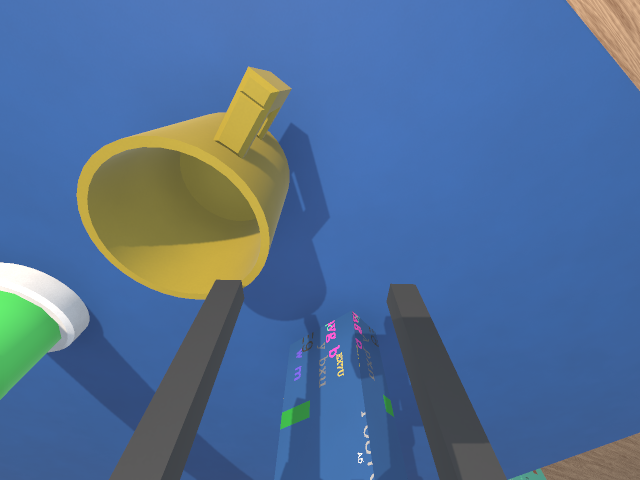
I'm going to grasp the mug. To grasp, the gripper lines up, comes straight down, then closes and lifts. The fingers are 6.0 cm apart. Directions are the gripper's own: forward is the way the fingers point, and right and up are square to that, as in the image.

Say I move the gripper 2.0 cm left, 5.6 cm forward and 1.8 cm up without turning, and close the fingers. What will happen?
It's held firmly, and lifts cleanly.

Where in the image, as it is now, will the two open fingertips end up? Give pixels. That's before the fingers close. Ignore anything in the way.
(228, 195) and (335, 197)
